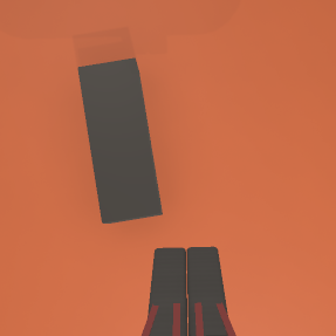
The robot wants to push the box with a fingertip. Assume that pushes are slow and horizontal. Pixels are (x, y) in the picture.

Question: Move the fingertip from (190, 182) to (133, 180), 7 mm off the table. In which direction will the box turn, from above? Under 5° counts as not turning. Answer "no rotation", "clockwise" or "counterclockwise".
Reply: clockwise
